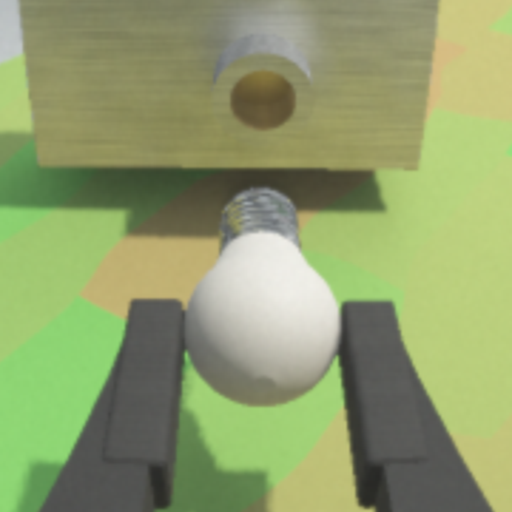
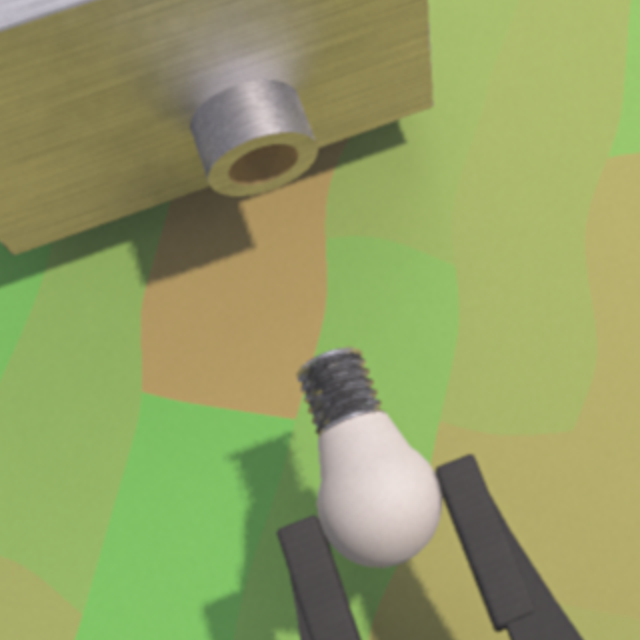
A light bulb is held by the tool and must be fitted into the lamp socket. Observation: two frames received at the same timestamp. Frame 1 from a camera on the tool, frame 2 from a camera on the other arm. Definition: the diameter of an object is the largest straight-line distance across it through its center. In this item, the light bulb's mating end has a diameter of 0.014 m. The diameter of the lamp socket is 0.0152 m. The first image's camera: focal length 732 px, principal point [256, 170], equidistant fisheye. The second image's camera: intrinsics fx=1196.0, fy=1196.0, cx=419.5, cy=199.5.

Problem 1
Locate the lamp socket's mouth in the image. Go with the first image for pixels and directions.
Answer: [263, 101]
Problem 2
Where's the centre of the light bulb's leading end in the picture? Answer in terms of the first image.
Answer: [259, 220]
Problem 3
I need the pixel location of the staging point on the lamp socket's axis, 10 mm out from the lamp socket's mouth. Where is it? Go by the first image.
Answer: [263, 120]
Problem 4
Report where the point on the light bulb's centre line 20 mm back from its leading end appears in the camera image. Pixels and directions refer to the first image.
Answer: [261, 291]
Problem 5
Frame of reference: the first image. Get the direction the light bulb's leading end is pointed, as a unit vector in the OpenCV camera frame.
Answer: [-0.01, -0.50, 0.87]
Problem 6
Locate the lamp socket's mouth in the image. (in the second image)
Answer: [263, 164]
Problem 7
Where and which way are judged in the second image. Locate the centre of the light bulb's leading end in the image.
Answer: [328, 362]
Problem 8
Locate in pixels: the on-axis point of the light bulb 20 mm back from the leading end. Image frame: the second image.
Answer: [363, 458]
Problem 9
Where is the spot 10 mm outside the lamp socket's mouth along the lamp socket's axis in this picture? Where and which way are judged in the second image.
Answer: [278, 205]
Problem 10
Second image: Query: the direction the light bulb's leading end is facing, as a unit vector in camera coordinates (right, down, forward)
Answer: [-0.36, -0.84, 0.41]
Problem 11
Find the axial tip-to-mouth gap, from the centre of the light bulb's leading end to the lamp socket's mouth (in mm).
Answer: 44.1
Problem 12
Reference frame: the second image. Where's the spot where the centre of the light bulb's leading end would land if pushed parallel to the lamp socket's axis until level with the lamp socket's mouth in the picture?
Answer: [260, 173]
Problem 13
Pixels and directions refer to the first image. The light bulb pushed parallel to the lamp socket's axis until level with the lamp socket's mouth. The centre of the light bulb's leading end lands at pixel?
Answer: [257, 113]
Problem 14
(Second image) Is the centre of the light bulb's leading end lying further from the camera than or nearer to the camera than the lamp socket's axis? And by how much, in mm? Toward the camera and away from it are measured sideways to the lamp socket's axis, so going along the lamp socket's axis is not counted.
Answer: 3.1 mm further
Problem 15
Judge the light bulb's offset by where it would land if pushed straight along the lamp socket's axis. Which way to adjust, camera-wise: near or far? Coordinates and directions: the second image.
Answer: Near.
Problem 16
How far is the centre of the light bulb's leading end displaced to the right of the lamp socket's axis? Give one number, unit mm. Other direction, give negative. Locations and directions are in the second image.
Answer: -1.3
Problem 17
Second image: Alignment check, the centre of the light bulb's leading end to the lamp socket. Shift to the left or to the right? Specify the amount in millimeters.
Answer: 1.3 mm right
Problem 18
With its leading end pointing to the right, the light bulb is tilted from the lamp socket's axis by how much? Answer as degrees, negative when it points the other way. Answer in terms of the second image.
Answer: 0
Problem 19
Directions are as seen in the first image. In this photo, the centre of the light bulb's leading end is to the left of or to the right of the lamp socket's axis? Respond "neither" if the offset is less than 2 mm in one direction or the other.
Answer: neither
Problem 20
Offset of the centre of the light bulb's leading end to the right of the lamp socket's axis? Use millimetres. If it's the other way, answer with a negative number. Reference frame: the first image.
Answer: -1.5
